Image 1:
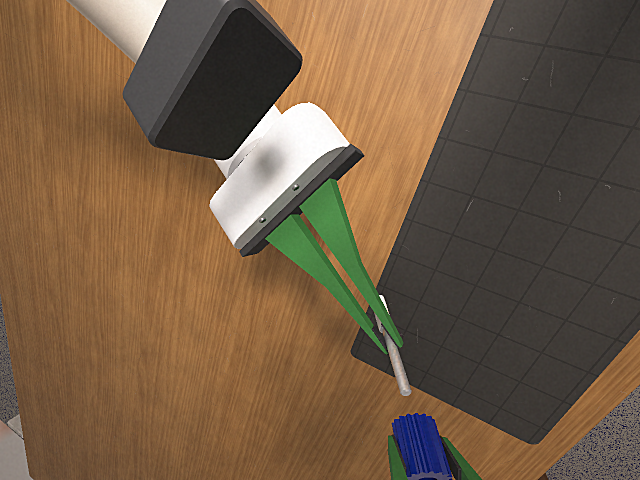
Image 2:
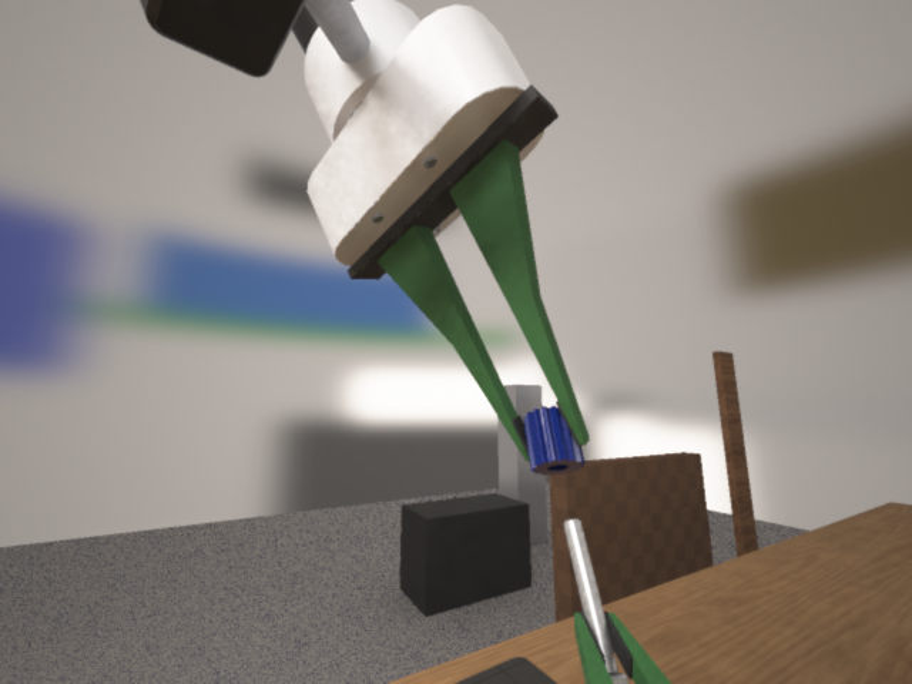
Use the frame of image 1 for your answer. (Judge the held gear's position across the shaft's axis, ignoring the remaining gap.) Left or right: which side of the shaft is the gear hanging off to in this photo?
left

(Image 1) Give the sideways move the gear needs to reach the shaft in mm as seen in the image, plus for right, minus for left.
+1.1 mm

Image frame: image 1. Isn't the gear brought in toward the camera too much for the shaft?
Yes

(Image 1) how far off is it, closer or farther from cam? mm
closer, 7.6 mm

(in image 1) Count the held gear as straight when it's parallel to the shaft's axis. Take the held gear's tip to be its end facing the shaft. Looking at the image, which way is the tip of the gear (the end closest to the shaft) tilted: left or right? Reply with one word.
right
